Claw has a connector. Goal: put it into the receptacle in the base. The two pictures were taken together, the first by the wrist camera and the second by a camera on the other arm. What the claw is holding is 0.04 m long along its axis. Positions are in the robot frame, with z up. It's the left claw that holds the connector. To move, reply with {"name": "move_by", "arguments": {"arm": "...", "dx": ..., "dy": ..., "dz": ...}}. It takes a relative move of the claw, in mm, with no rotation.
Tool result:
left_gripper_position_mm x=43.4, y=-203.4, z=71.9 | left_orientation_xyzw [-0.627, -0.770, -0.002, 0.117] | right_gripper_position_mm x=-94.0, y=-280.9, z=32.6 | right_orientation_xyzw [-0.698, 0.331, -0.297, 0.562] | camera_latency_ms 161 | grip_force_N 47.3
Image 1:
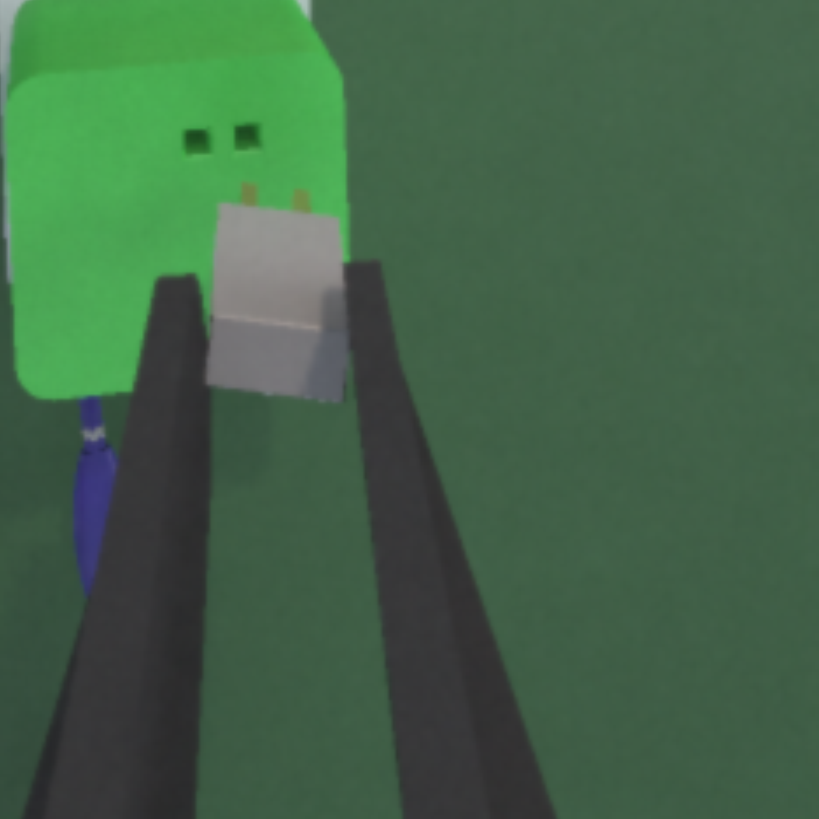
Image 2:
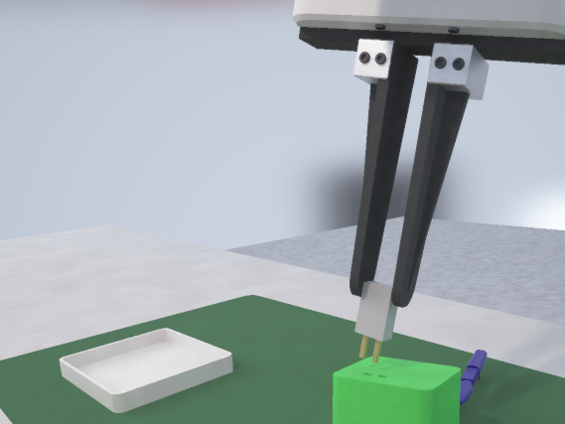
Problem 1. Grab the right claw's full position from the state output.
x=-94.0, y=-280.9, z=32.6
